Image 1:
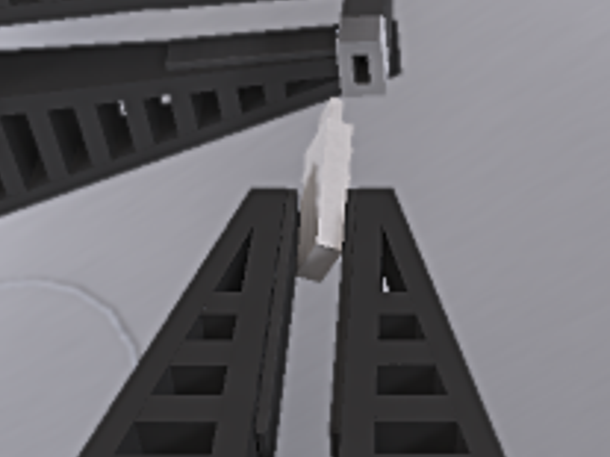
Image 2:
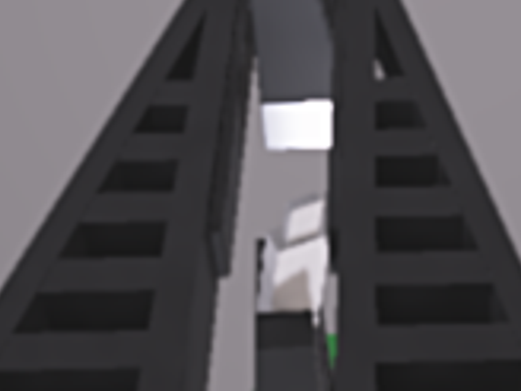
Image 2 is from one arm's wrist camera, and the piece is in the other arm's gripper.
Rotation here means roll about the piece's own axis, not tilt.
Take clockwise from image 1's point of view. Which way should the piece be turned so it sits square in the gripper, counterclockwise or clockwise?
counterclockwise

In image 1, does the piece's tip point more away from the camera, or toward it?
away

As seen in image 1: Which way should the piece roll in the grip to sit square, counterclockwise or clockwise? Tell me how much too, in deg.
25.5° counterclockwise

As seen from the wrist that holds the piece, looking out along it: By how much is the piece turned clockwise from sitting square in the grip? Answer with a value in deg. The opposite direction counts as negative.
25.5

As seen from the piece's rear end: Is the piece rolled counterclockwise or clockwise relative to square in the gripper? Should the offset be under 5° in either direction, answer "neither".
clockwise
